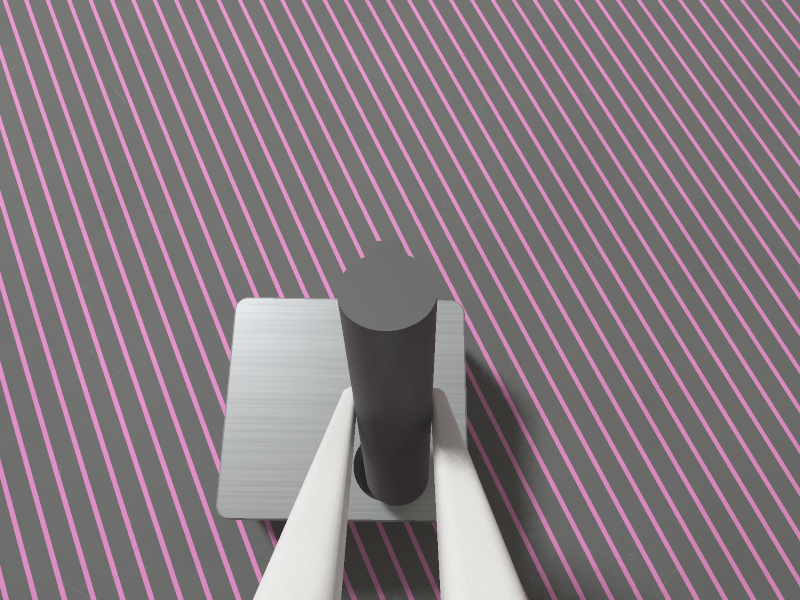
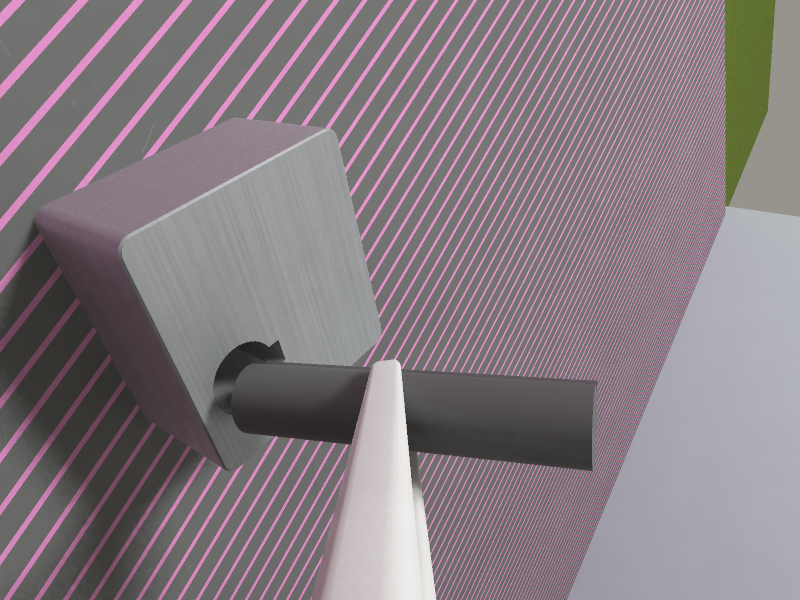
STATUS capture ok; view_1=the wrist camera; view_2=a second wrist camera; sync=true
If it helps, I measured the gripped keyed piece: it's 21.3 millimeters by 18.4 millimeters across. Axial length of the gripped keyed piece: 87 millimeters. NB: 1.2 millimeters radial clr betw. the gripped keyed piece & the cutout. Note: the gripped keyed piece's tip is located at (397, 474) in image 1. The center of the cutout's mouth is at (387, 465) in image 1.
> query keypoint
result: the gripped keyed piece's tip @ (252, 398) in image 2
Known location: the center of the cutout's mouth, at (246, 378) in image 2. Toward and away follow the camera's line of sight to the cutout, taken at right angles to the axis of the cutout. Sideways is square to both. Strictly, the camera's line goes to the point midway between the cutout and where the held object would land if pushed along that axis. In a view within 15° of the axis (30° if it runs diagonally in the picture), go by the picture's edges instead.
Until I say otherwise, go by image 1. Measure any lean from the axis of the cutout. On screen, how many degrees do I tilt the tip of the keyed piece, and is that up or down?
20°, up
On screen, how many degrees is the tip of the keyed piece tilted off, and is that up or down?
20°, down
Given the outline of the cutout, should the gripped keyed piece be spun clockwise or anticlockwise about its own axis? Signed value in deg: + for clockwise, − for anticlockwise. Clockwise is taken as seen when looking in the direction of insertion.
0
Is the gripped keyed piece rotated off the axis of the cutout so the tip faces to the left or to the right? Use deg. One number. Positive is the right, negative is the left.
2
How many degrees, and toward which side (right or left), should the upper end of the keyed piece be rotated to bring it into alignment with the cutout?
2° to the right
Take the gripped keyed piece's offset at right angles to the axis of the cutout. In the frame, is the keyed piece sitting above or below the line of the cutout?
Below
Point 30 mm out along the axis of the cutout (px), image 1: (386, 460)
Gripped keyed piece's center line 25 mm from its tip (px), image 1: (395, 437)
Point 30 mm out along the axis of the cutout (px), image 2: (324, 417)
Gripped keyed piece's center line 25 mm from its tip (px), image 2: (337, 405)
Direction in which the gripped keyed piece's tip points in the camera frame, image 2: [-0.94, -0.02, 0.35]
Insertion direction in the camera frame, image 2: [-0.78, -0.25, 0.58]
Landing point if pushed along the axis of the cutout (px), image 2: (241, 392)
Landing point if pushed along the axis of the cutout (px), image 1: (397, 475)
